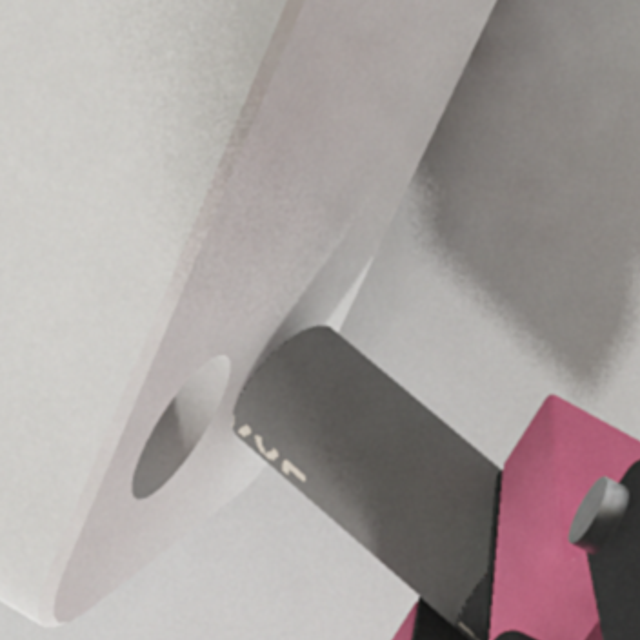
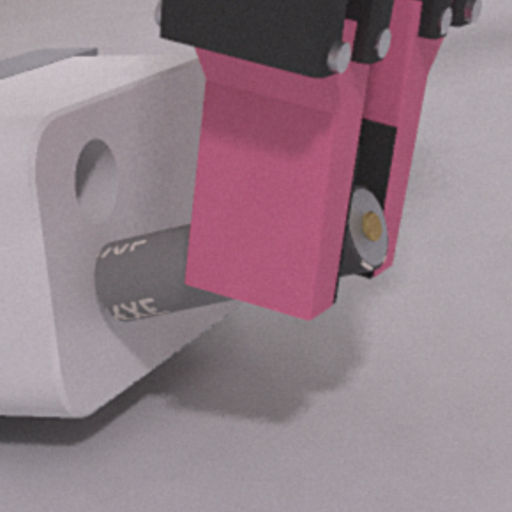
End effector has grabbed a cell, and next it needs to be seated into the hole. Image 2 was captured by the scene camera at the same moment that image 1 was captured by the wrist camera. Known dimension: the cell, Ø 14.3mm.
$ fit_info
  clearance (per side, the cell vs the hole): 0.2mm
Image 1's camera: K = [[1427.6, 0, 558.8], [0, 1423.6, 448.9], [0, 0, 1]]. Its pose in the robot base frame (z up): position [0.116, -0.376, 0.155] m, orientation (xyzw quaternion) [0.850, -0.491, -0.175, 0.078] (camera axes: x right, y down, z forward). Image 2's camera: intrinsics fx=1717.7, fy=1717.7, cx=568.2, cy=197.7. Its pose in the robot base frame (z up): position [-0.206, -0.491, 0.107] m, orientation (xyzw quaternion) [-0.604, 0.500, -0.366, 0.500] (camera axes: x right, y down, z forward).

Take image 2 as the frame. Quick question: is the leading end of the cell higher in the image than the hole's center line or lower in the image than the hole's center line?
Lower
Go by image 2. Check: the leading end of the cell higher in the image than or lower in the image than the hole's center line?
Lower
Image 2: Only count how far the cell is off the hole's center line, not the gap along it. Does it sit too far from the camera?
Yes.
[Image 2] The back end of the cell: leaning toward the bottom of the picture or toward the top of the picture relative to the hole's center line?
Up
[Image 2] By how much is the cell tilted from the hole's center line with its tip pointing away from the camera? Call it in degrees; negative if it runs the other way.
8
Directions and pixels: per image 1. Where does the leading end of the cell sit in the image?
(282, 380)
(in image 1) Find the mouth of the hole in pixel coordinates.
(182, 427)
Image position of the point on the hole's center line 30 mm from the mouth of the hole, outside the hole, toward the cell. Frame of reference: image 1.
(476, 601)
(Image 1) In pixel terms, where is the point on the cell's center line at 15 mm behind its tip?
(392, 474)
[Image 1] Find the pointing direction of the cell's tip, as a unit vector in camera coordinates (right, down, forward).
[-0.75, -0.62, 0.22]
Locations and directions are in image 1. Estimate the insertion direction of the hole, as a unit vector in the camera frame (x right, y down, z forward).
[-0.86, -0.51, 0.04]
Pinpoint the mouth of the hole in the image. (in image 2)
(96, 181)
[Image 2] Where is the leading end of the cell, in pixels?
(119, 282)
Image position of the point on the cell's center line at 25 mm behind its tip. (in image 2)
(240, 255)
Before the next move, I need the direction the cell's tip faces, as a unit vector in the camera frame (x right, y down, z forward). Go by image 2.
[-0.91, 0.20, 0.36]
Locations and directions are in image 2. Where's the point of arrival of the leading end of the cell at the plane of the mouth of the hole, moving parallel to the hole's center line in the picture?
(110, 281)
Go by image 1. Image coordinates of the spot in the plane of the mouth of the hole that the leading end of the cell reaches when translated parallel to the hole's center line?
(268, 371)
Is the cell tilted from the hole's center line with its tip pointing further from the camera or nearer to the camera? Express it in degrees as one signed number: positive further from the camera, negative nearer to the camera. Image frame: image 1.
10
